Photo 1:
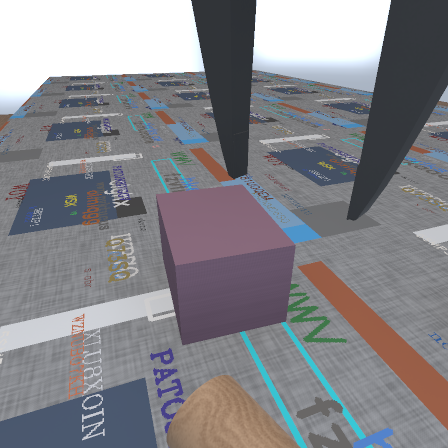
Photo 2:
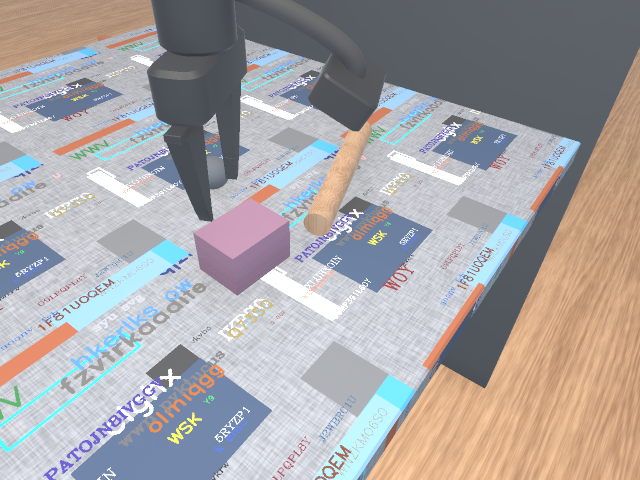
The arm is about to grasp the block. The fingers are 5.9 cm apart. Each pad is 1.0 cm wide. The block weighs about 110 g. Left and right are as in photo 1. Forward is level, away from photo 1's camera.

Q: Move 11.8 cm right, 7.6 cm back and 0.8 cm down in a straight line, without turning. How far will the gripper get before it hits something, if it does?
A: All the way
